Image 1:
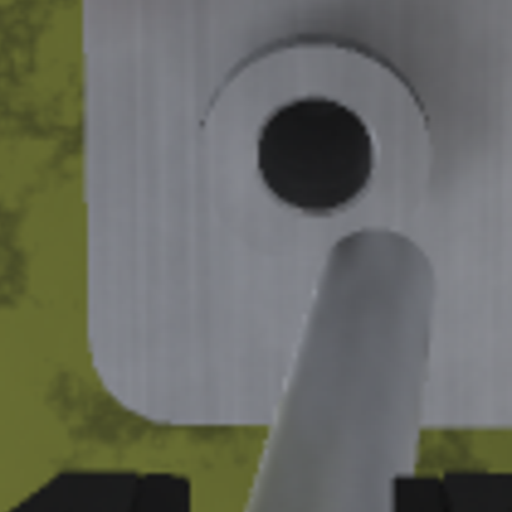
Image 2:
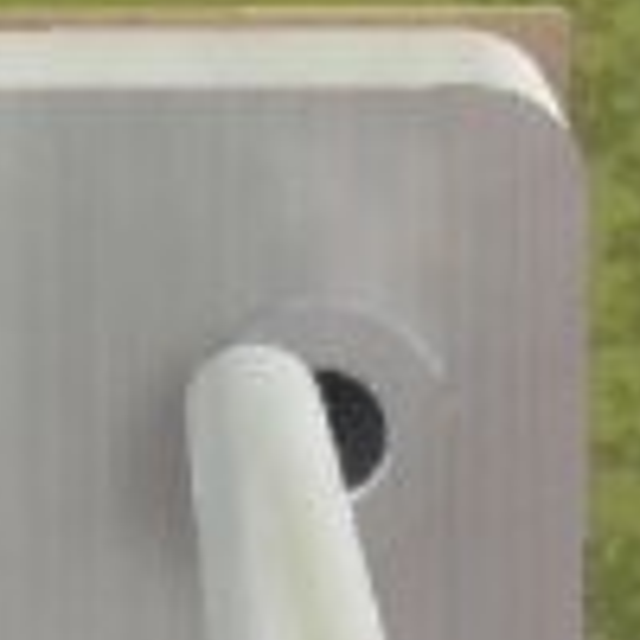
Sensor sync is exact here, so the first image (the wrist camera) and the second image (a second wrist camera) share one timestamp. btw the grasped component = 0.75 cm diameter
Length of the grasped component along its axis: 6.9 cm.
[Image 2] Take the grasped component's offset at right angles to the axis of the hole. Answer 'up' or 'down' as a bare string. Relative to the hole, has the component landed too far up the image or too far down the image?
up

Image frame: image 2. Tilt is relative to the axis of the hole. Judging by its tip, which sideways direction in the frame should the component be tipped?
Right

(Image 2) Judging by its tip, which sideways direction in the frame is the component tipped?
Left

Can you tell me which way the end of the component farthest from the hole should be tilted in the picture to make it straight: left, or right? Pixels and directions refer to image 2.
Left

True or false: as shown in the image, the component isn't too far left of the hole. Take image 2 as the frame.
False

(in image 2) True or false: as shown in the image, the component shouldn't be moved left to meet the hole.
True

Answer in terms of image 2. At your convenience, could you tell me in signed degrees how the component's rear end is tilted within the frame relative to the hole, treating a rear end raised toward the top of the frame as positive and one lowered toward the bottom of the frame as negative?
-4°

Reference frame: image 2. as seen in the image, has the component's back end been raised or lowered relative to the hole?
it's been lowered.
